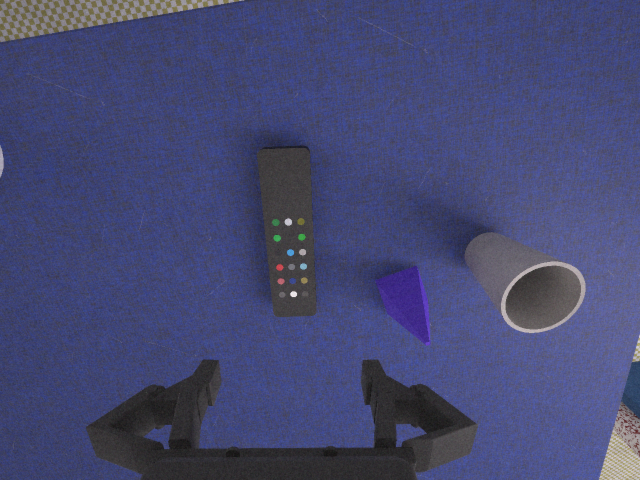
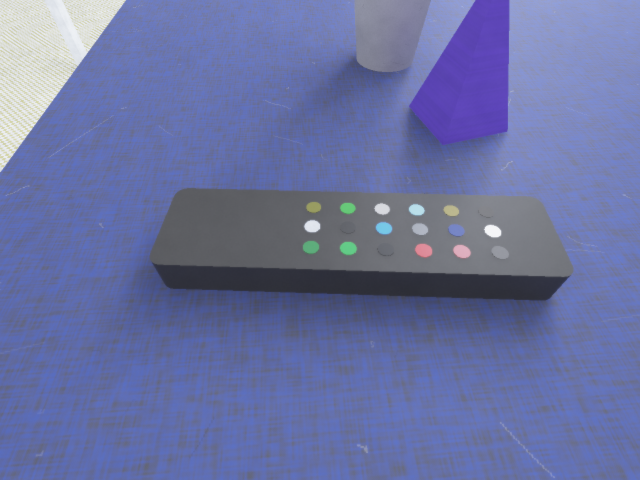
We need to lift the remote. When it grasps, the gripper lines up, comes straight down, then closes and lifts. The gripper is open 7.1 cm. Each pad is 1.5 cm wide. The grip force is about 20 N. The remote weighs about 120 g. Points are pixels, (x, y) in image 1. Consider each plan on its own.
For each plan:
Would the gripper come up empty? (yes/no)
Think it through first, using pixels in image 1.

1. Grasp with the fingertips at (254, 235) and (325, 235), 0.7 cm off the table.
Way in: clear.
The fingers overlap it by 1.2 cm from their tips.
Width at the pads: 4.6 cm
Once gripped, the pads press on it head-on.
Weight: about 120 g
Center of mass: (290, 237), 0.2 cm horizontally from the middle of where it's gripped
The pads can hold that.
Answer: no

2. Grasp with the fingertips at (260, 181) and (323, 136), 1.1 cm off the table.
Way in: a finger hits the remote at (262, 190).
Answer: yes

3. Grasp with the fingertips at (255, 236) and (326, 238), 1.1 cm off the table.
Way in: clear.
The fingers overlap it by 0.8 cm from their tips.
Width at the pads: 4.7 cm
Once gripped, the pads press on it head-on.
Weight: about 120 g
Center of mass: (290, 237), 0.2 cm horizontally from the middle of where it's gripped
The pads can hold that.
Answer: no

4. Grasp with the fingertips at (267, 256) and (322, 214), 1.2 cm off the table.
Way in: a finger hits the remote at (269, 264).
Answer: yes

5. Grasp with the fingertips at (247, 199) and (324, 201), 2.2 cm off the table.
Way in: clear.
Between the pads: nothing. They close 0.3 cm short of it.
Answer: yes
